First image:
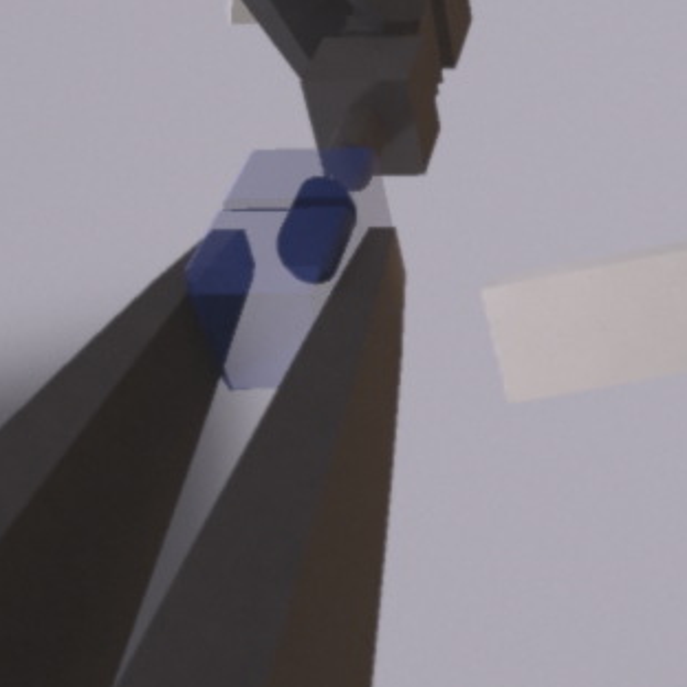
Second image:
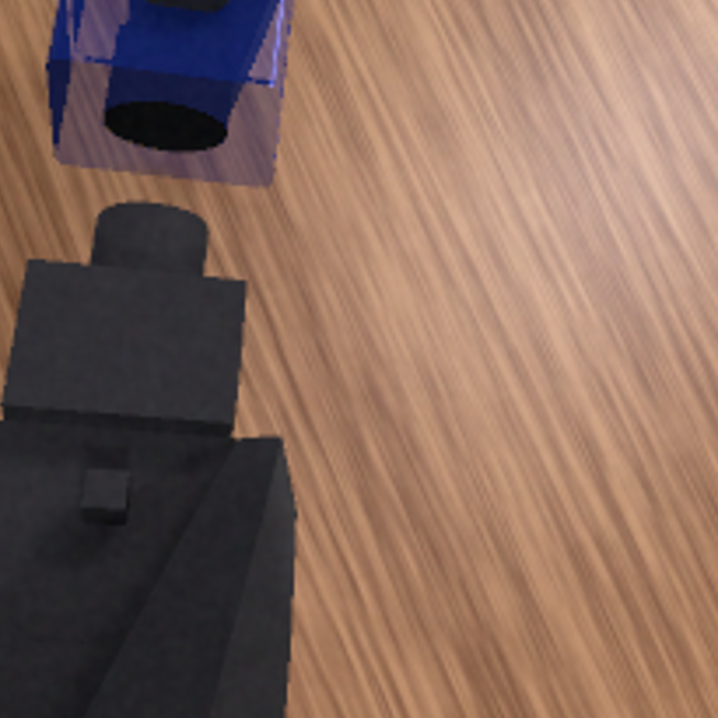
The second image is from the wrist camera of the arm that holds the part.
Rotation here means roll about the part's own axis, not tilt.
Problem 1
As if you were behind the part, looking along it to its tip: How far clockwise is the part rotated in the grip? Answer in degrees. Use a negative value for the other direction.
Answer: 16.1
